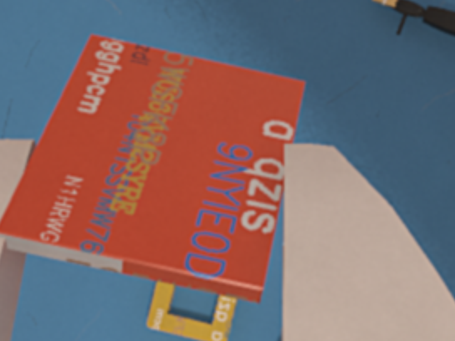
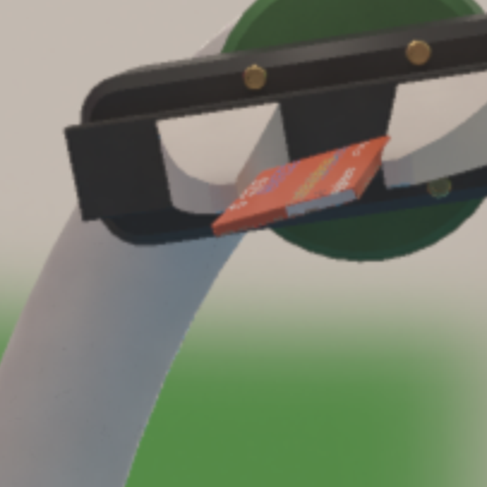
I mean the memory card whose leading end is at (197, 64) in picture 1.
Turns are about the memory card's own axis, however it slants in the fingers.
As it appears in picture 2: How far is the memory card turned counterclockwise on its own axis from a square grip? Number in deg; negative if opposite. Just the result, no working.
9

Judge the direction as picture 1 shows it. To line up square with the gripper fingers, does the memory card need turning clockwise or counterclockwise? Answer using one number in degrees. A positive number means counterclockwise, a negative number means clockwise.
9

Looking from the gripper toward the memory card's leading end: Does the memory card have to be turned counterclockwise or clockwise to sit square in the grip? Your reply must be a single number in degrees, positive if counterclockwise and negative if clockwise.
9
